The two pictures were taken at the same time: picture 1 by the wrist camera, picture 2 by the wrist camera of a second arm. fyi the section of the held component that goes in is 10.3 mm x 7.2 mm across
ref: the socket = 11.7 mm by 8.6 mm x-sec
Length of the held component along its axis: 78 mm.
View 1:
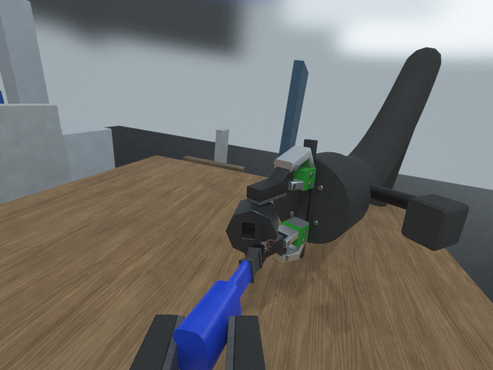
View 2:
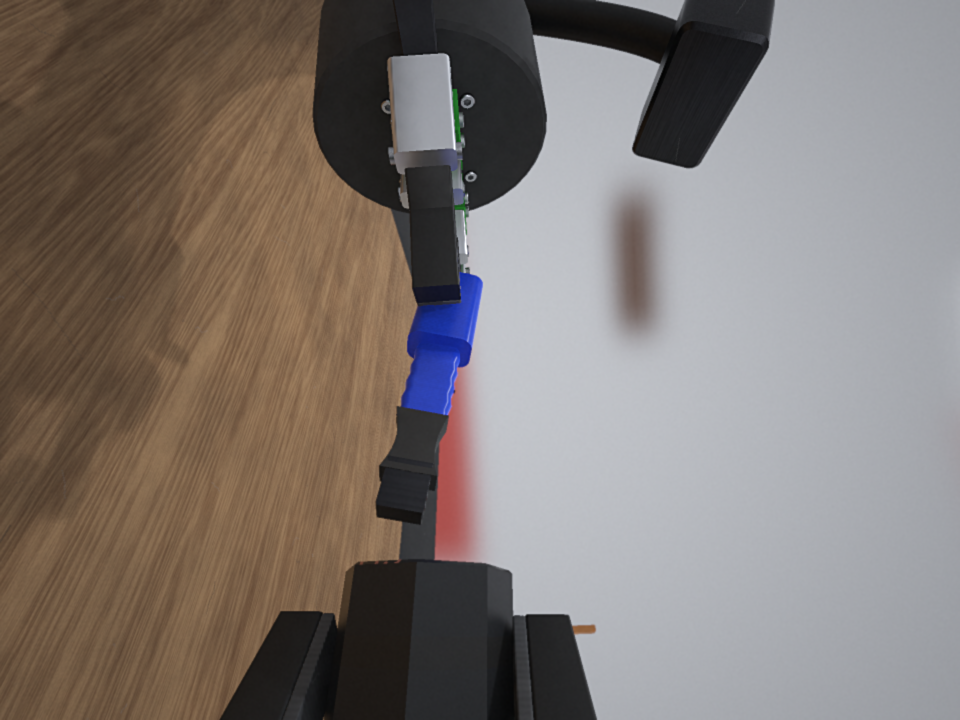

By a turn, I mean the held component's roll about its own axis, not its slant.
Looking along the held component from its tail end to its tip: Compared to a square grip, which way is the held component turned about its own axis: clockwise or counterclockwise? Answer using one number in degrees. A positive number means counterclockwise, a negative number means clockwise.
7
